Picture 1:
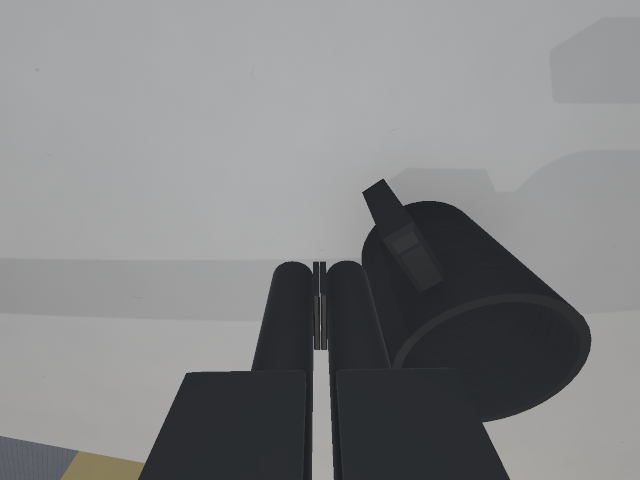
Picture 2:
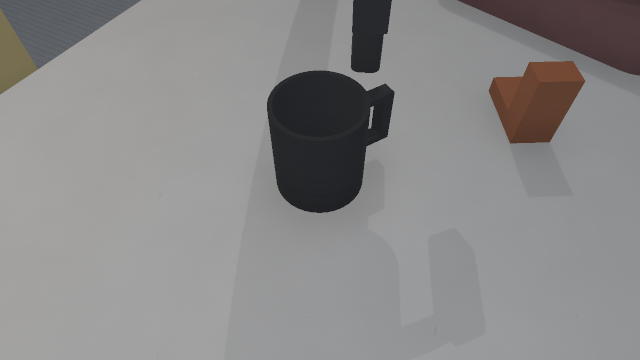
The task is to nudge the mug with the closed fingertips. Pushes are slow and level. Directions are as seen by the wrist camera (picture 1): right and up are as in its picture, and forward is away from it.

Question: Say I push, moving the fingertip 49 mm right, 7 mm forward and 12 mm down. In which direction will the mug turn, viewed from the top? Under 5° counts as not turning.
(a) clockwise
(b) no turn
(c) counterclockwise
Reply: a

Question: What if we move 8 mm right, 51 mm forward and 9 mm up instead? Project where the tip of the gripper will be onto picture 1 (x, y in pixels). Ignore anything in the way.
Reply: [335, 255]

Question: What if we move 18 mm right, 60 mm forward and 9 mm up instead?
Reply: [352, 253]

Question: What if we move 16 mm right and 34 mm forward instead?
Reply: [353, 275]
